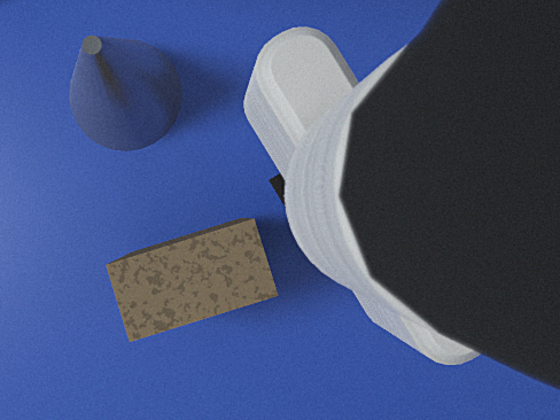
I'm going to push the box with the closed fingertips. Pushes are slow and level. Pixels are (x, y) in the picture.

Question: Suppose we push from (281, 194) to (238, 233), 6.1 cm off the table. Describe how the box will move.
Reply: It slides along with almost no turn.
